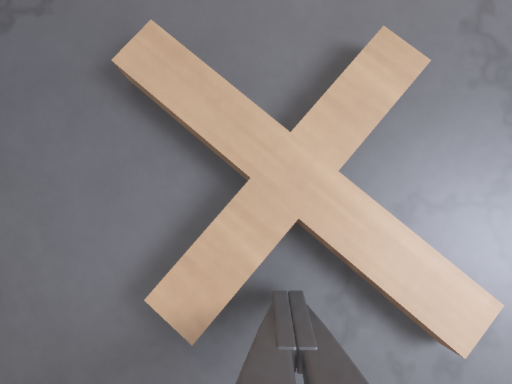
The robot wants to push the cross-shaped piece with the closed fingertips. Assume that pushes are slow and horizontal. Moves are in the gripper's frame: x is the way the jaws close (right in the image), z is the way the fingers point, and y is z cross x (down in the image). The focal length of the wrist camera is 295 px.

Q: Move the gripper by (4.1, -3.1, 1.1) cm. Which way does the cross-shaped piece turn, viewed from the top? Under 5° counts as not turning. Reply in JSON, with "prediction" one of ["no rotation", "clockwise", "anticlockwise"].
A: {"prediction": "anticlockwise"}
